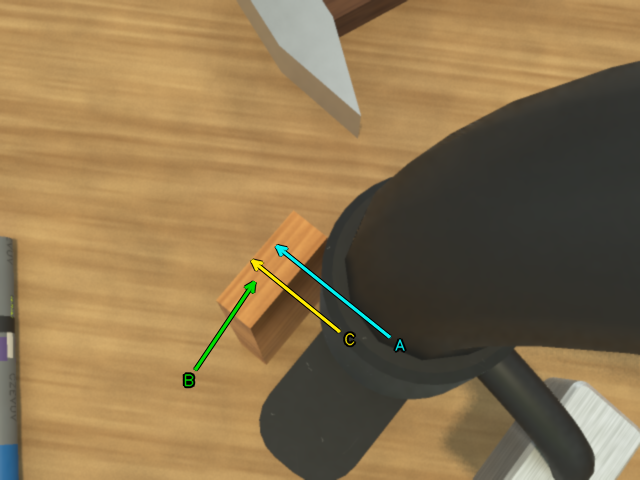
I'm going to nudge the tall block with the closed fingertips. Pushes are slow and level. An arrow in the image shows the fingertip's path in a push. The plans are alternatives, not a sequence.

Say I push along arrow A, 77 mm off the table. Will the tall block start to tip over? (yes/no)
yes

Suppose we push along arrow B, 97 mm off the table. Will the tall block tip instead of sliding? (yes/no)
yes
